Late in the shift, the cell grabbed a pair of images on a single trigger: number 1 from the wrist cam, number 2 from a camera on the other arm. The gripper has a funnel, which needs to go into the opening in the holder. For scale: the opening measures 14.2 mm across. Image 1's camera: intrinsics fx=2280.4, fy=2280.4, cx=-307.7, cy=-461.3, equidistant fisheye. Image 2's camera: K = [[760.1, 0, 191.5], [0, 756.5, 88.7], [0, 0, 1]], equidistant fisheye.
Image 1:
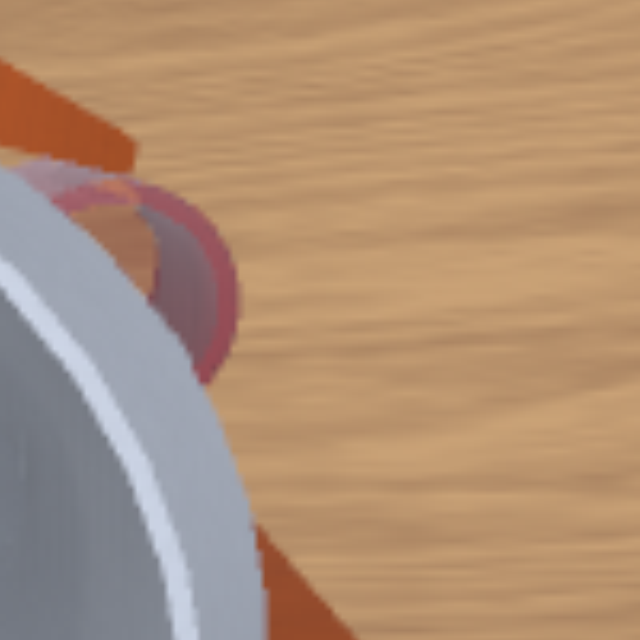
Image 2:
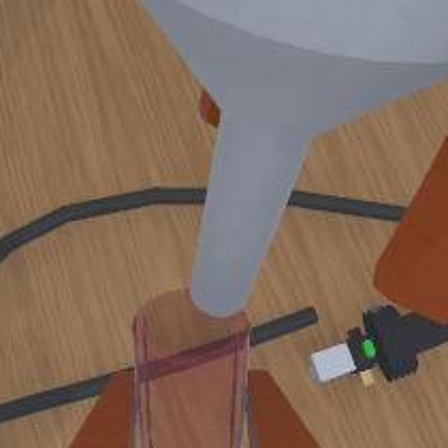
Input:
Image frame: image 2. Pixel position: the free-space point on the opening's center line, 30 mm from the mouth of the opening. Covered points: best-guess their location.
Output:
[190, 139]

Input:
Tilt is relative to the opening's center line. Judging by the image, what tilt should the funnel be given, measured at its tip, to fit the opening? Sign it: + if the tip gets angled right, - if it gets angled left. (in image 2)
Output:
7°

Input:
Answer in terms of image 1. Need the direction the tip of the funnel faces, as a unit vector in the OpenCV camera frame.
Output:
[0.43, 0.19, 0.88]

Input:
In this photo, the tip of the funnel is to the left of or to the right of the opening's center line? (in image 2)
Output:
right

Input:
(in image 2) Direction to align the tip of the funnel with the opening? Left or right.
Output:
left

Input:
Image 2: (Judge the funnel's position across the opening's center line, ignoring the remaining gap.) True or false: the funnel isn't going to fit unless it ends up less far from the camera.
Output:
True

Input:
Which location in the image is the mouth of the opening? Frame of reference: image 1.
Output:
[114, 307]

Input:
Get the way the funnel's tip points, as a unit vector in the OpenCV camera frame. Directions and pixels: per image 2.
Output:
[-0.12, 0.72, 0.68]

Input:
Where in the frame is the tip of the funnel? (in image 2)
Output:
[218, 292]

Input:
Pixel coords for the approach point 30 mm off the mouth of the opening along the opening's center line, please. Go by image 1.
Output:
[186, 363]

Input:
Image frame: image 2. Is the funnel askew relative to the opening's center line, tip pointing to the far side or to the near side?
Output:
far side

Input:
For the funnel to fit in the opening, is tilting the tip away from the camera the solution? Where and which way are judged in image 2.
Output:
No

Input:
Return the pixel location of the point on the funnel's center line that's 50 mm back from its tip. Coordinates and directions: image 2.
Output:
[295, 20]

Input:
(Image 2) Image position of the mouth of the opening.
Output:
[190, 322]

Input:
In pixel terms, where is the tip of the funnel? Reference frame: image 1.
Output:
[130, 378]

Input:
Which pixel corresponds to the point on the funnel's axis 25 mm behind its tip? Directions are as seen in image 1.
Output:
[17, 447]

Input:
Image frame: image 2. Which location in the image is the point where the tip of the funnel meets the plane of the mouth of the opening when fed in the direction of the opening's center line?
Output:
[218, 315]

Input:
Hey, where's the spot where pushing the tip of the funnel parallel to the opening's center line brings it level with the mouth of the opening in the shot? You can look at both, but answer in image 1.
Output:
[122, 369]
